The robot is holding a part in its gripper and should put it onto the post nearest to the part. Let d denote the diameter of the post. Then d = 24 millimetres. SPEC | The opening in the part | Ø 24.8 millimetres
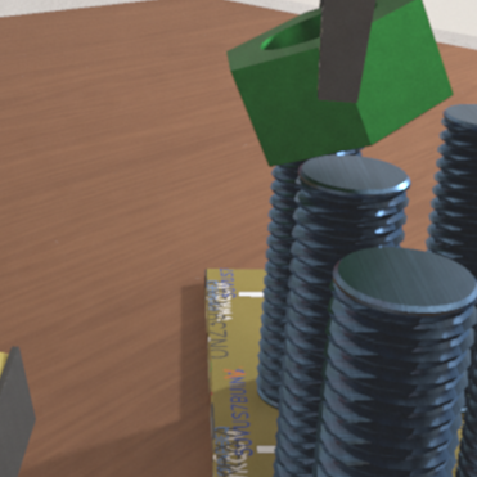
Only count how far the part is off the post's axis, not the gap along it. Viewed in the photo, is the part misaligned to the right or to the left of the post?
Left
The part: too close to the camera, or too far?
Too far
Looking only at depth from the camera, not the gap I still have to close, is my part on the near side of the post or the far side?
It's on the far side.
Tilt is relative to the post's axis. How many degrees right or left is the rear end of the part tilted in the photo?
24.7° left.
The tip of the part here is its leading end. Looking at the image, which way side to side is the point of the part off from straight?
Right
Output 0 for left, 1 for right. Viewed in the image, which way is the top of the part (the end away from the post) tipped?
0
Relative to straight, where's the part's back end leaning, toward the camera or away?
It's leaning toward the camera.
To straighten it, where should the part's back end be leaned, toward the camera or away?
It should be leaned away from the camera.
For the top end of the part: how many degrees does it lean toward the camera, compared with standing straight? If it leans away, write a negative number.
+2.1°
